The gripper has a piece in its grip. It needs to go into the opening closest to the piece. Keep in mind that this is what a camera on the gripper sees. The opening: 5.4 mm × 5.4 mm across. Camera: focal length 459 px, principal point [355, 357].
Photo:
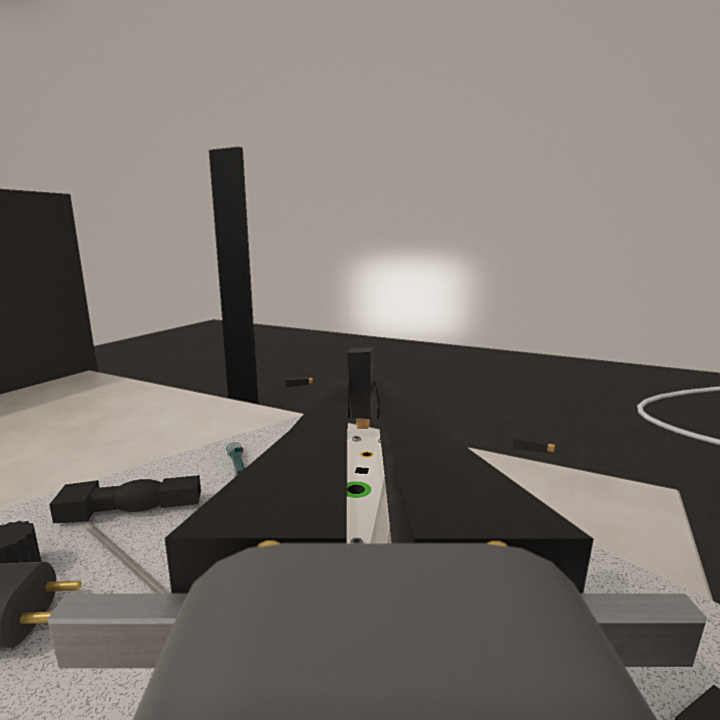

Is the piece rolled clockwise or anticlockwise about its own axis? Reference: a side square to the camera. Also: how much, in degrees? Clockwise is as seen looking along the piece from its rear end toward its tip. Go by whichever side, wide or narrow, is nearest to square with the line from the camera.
Hard to tell from this view: somewhere between 16.0° clockwise and 25.0° anticlockwise. A closer look or another angle would help.
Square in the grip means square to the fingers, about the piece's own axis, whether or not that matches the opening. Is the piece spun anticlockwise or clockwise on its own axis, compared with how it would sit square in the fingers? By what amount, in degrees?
Unclear from this view: somewhere between 19.0° clockwise and 22.0° anticlockwise. A closer look or another angle would help.
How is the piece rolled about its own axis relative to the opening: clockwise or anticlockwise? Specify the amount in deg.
Can't tell exactly from this view: probably between 34.0° clockwise and 7.0° anticlockwise. A closer look or another angle would help.
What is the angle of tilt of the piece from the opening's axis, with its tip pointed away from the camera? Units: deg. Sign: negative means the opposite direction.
-4.1
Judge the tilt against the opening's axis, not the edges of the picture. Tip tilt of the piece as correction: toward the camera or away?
As correction, the tip should be tilted 4.1° away from the camera.
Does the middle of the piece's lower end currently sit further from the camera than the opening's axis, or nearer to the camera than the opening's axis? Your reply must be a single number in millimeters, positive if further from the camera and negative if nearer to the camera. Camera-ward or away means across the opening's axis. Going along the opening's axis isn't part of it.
-2.9
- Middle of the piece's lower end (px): [363, 427]
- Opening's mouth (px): [361, 470]
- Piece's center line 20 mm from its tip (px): [361, 379]
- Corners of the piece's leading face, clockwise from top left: [358, 425], [369, 425], [368, 429], [356, 429]
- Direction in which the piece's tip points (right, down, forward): [0.04, 0.98, 0.19]
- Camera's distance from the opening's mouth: 20.3 cm
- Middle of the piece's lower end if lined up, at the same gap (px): [362, 424]
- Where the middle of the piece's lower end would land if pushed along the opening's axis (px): [363, 473]
